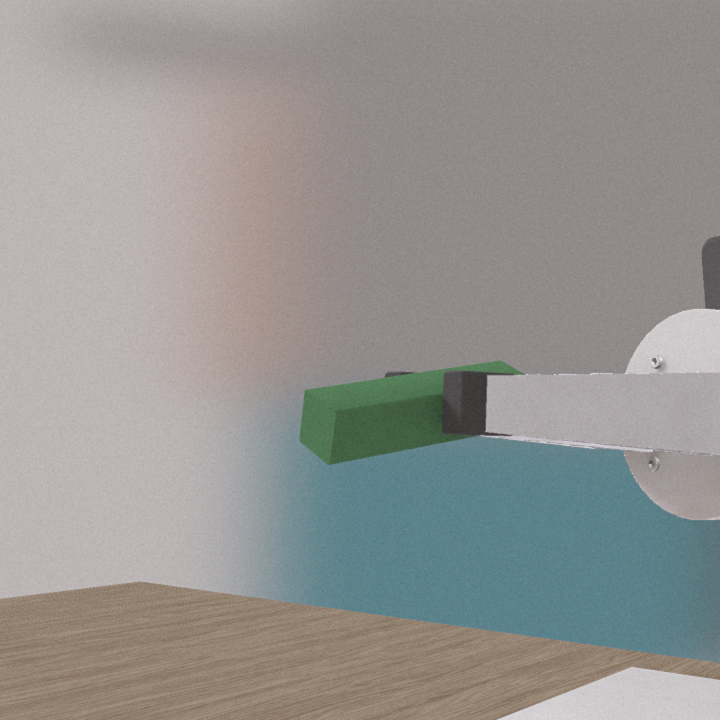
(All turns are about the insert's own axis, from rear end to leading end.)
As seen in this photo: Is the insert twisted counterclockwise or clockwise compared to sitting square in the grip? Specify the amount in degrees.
23° clockwise
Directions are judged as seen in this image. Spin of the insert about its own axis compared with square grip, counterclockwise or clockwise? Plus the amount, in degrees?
23° clockwise
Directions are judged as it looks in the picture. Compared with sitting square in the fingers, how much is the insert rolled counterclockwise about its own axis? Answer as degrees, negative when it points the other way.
-23
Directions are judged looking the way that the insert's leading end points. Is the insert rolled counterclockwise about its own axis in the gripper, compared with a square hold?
Yes
